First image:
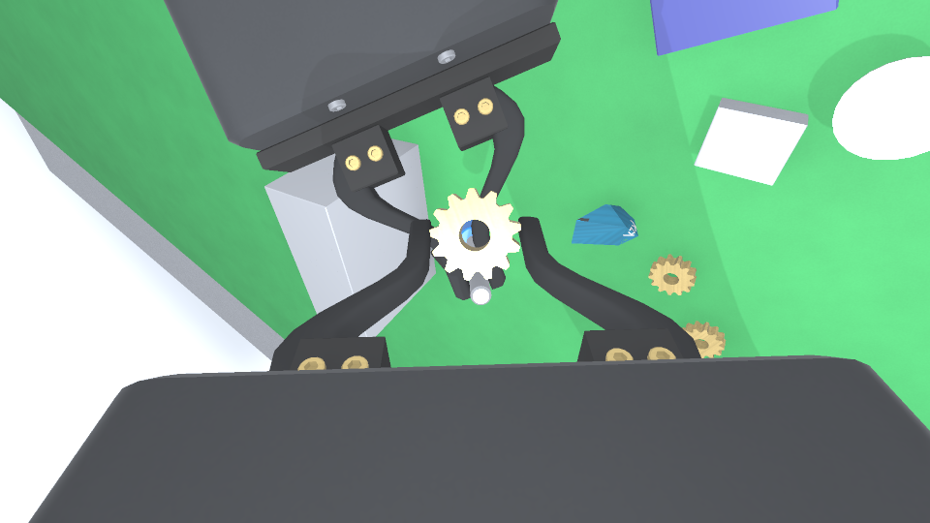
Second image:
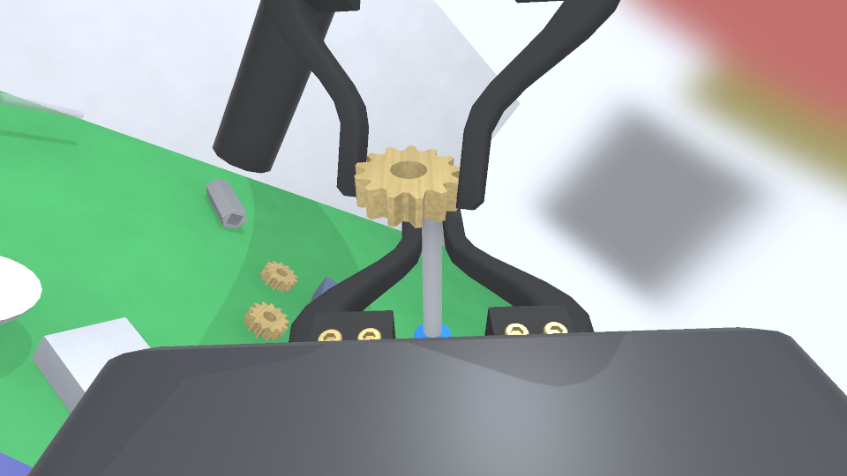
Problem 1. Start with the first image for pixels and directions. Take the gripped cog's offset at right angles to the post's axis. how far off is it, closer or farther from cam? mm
closer, 22.3 mm
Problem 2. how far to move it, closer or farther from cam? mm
farther, 22.3 mm
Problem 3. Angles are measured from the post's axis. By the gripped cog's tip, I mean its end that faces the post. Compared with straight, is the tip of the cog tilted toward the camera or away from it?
The tip is tilted 11° away from the camera.
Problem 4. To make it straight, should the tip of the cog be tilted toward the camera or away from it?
The tip should be tilted 11° toward the camera.
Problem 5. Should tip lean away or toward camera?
toward
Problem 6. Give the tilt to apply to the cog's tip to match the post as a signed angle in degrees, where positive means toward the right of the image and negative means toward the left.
-5°
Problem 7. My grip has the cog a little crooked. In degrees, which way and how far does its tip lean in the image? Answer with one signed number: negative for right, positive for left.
-5°
